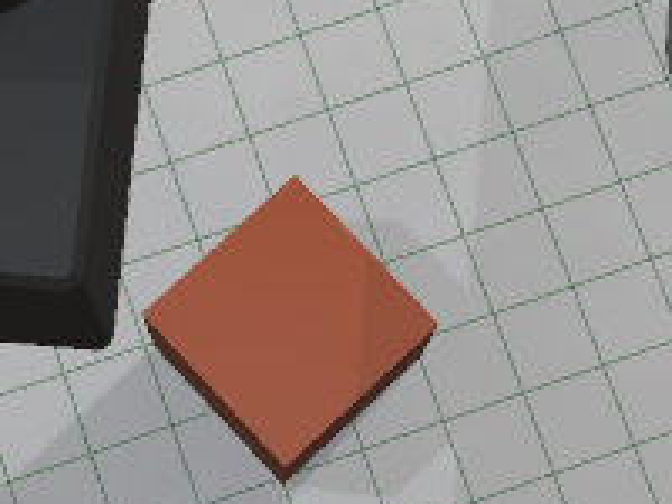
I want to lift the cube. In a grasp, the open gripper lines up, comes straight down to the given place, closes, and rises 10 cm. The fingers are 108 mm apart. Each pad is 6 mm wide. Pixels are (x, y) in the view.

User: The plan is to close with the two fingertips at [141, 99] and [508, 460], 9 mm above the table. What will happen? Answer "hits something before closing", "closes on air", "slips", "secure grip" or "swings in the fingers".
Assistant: secure grip
